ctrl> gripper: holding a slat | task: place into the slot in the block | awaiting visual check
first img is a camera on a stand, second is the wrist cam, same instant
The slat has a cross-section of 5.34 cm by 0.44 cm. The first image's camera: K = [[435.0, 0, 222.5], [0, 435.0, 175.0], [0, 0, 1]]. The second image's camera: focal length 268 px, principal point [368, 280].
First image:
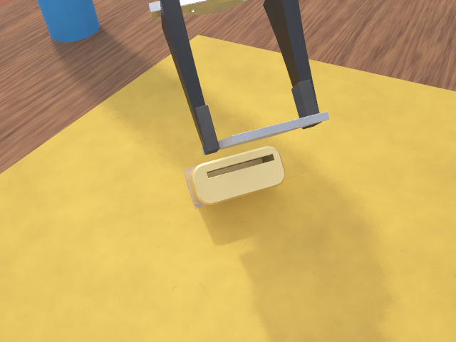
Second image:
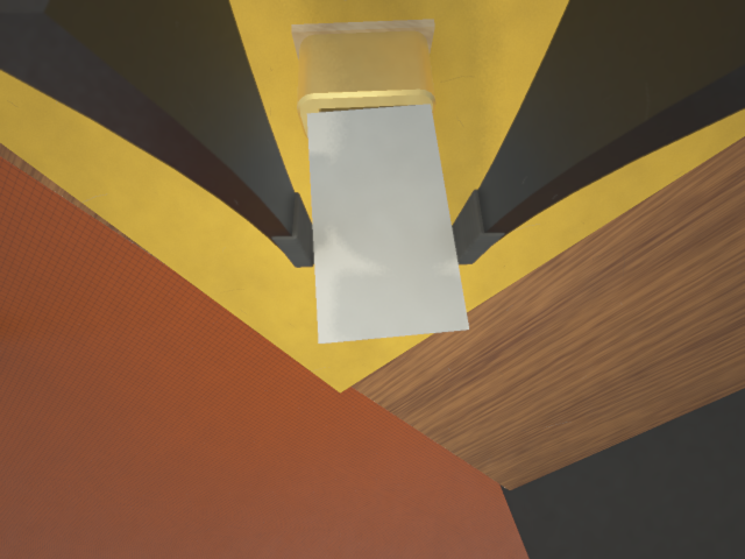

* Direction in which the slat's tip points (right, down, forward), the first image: [-0.21, 0.01, 0.98]
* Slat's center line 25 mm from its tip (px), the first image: [245, 139]
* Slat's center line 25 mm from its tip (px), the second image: [374, 162]
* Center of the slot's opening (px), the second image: [371, 111]
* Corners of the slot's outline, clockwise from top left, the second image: [319, 109], [424, 105], [422, 113], [320, 117]

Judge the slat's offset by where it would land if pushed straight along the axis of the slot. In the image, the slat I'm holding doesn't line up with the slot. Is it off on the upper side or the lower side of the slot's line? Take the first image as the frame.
upper

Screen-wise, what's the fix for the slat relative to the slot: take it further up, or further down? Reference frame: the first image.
Take it further down on the screen.
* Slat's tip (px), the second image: [369, 112]
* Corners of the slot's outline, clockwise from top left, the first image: [206, 172], [272, 153], [274, 159], [208, 178]
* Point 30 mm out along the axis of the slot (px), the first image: [248, 163]
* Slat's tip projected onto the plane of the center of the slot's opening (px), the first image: [232, 145]
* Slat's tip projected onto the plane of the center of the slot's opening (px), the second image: [367, 78]
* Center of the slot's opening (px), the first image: [241, 165]

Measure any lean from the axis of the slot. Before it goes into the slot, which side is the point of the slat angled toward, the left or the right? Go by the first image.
It's angled toward the left.

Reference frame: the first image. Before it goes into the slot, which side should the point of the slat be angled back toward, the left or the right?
It should be angled back toward the right.

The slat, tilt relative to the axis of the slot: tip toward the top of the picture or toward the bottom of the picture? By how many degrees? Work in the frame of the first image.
Up, 2°

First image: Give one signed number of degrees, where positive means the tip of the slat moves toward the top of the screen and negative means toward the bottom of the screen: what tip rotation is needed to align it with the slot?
-2
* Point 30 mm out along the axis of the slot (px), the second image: [374, 160]
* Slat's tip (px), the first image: [237, 142]

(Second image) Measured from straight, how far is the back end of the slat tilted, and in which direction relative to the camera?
3°, away from the camera

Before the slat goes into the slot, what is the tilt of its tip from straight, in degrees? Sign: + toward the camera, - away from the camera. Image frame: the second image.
+3°
